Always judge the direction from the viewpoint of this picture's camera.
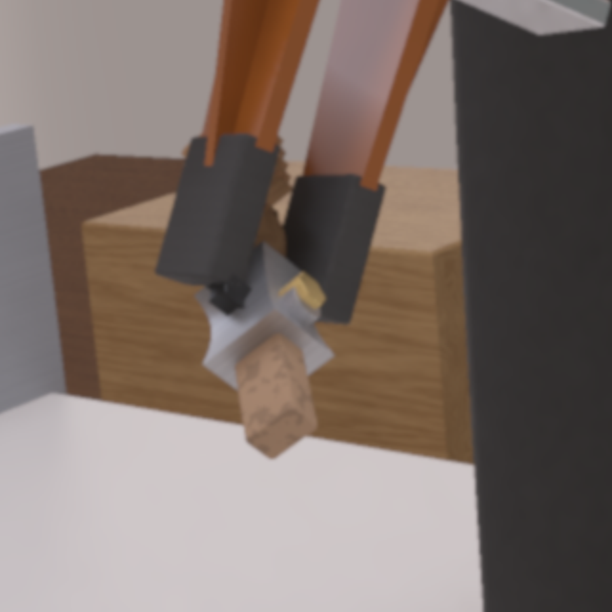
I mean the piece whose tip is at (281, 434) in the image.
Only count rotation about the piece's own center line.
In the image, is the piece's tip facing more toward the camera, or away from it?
Toward
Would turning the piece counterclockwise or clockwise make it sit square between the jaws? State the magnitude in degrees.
16° counterclockwise
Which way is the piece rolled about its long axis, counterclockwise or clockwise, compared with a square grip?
Clockwise
